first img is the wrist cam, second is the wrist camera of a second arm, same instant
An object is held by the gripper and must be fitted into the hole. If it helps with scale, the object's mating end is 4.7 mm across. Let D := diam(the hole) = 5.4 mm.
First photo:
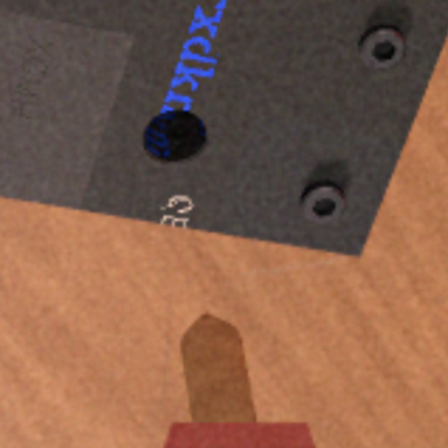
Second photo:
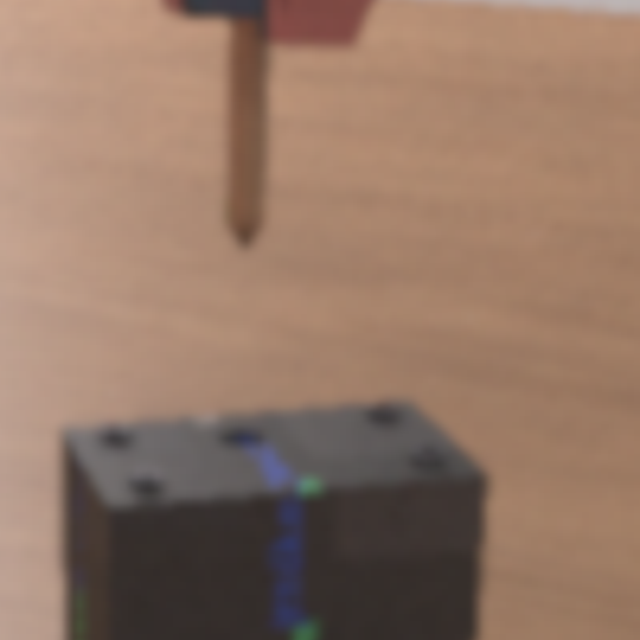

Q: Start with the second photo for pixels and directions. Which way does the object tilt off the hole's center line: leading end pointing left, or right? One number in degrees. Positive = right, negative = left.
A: 0
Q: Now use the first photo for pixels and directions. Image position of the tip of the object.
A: (206,318)
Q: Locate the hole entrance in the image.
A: (175,137)
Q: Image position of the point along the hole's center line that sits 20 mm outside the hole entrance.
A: (201,290)
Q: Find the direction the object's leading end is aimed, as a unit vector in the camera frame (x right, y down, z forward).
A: [-0.13, -0.41, 0.90]
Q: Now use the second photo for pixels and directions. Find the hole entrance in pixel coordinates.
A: (241,438)
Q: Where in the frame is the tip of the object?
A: (245,247)
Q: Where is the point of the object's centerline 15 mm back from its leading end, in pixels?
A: (248,116)
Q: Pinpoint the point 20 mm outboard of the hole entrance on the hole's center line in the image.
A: (245,274)
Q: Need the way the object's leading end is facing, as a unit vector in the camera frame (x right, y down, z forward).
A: [0.02, 0.90, 0.43]
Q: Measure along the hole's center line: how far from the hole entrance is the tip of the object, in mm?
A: 23.1 mm
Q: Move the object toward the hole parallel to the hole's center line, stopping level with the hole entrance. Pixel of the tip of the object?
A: (241,438)
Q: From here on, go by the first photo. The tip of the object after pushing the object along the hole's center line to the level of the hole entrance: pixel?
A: (176,138)
